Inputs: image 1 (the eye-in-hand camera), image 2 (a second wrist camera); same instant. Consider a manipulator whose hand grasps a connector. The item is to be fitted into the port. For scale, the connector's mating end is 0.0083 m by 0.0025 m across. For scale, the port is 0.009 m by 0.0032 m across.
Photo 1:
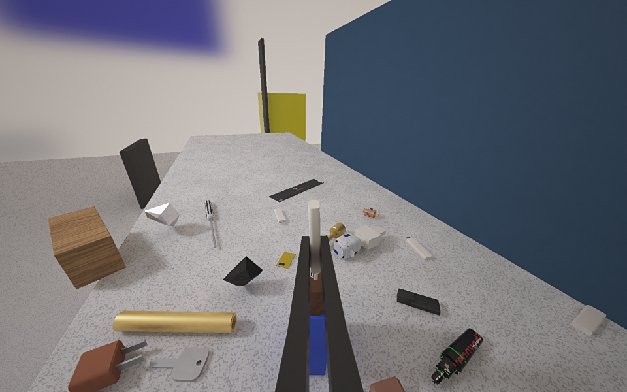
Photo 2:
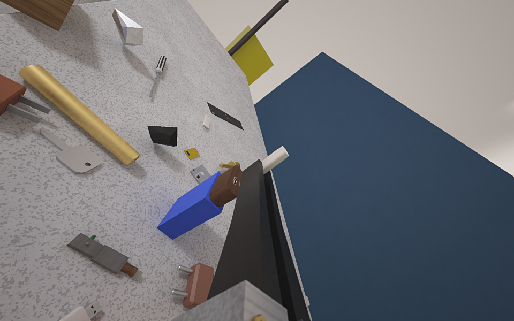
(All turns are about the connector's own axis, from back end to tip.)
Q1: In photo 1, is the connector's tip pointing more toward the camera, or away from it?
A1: away
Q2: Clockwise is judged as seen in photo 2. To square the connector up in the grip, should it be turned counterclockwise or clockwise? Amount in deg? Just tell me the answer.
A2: clockwise, 2°
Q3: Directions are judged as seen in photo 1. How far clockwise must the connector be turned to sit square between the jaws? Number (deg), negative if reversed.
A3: 2
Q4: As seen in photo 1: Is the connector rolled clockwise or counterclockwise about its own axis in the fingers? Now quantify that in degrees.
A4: counterclockwise, 2°
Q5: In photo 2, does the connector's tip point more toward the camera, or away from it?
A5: away
